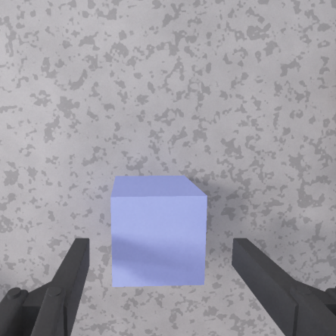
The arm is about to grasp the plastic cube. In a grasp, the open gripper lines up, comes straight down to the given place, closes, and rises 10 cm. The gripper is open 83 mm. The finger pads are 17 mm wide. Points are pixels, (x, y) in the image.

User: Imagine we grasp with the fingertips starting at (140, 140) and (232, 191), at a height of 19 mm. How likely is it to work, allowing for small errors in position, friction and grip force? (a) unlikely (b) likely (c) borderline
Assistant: a
